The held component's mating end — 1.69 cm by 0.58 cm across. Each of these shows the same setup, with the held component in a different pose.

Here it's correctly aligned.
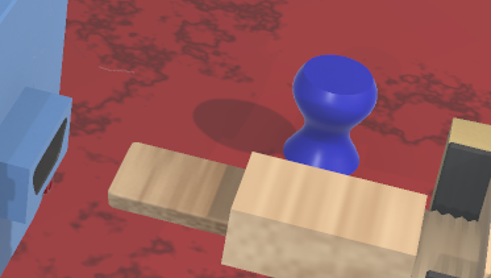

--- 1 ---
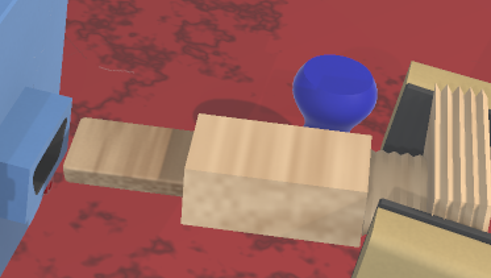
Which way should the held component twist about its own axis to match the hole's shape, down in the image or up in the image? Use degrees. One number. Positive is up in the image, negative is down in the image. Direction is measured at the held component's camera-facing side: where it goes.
0

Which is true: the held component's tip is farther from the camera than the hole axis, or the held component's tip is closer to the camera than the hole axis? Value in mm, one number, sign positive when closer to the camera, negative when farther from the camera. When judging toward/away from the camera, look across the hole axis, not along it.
-5.4

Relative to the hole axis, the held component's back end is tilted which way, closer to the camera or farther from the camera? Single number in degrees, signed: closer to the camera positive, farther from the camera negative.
-2

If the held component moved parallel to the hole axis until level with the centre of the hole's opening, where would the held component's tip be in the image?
x=58, y=149

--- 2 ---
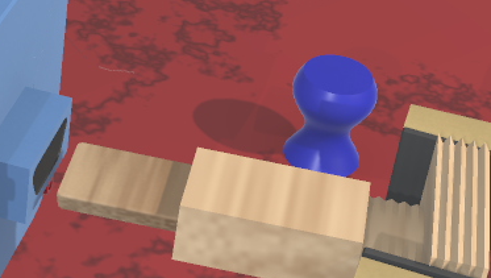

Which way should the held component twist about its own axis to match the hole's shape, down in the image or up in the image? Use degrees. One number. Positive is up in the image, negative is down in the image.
0

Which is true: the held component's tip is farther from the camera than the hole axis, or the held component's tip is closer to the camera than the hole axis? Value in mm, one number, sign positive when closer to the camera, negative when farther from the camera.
-2.6

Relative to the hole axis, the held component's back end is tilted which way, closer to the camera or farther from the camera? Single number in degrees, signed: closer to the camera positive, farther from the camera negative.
-3

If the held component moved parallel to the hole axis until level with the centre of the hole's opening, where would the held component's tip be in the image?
x=48, y=173

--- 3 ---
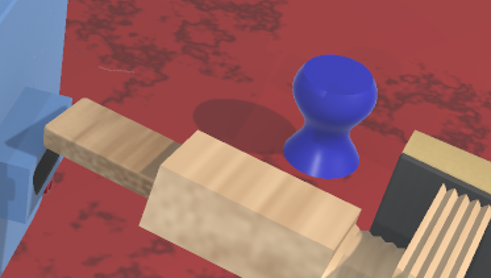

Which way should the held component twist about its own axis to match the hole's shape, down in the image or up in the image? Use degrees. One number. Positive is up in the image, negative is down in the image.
-11

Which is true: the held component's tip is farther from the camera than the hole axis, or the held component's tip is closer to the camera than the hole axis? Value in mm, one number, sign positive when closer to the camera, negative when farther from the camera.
4.9

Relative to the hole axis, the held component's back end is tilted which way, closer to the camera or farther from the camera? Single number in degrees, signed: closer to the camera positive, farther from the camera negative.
4

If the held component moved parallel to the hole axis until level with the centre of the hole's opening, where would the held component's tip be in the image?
x=53, y=121

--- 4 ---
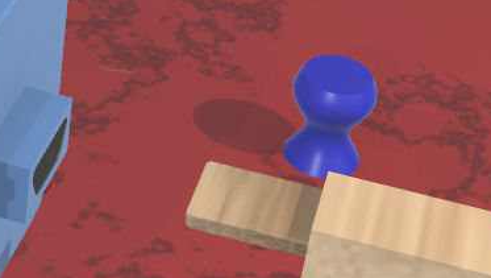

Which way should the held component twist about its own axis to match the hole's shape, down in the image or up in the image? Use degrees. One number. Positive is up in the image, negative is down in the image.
0

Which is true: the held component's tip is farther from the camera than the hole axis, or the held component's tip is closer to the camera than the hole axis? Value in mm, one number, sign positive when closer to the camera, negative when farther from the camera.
0.1

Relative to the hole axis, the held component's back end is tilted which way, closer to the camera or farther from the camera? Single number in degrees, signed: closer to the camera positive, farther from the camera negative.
0

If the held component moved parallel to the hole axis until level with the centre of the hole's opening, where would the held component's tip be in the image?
x=49, y=160
